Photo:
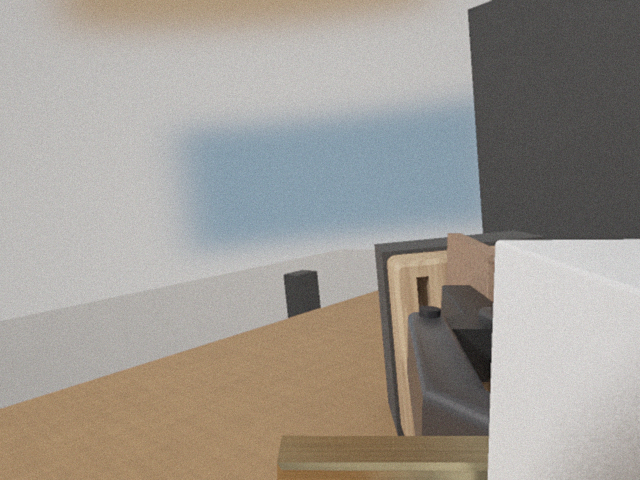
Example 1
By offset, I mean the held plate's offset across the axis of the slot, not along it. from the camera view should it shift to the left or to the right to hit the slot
to the left

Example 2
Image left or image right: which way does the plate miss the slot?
Image right

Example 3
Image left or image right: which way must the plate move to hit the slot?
Image left

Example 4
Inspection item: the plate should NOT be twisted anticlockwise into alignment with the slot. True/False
False

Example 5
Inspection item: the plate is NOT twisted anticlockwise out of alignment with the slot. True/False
True

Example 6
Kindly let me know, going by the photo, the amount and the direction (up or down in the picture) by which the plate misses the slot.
Up, 18.1 mm

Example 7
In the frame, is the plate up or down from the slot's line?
It's up from the line in the frame.
